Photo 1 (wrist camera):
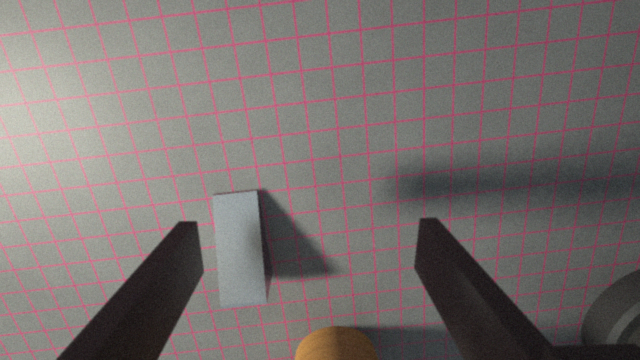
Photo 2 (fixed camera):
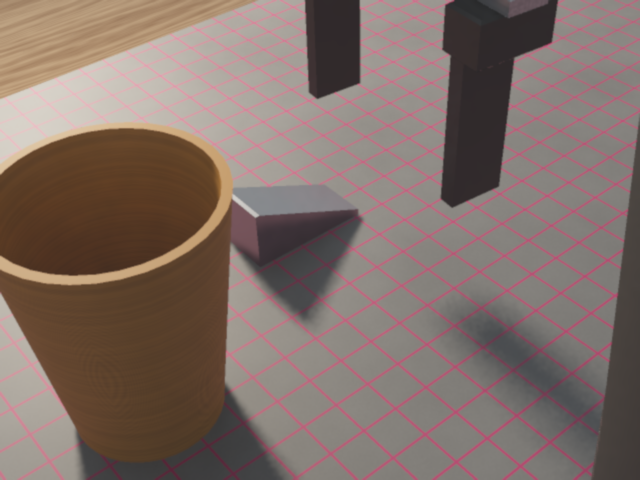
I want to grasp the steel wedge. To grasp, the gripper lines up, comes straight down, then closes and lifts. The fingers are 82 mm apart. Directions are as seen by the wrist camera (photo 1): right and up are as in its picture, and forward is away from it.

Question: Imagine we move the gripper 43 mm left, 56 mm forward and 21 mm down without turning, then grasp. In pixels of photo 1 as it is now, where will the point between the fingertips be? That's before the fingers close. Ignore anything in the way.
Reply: (236, 261)

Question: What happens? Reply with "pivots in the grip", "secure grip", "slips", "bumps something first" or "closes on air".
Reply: secure grip

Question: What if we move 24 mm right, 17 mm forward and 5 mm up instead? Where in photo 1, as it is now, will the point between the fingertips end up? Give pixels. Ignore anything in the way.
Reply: (366, 225)
